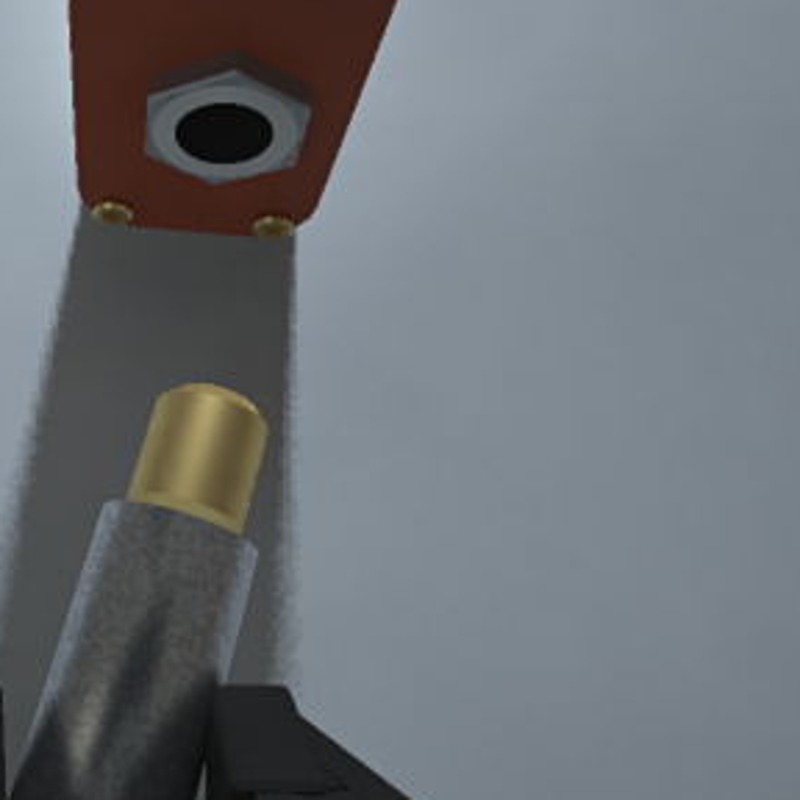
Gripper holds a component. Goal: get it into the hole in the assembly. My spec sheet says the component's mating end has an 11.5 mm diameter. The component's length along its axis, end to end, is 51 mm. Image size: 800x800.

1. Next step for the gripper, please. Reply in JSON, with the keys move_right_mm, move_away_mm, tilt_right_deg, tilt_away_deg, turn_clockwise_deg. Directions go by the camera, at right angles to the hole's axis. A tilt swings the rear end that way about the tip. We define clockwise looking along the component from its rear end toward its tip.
{"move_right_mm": -1.5, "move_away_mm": 4.7, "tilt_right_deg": 11, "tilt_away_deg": 0, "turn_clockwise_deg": 0}
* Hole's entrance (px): (223, 134)
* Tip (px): (216, 401)
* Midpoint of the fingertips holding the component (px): (105, 772)
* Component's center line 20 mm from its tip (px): (161, 592)
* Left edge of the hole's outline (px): (174, 133)
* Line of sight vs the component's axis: 68°
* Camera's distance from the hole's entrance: 11.6 cm
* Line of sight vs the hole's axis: 52°
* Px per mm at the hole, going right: 8.4
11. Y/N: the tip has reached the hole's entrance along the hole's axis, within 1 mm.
No
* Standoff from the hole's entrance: 36.9 mm
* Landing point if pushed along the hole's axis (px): (238, 109)
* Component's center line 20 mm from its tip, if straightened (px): (200, 600)
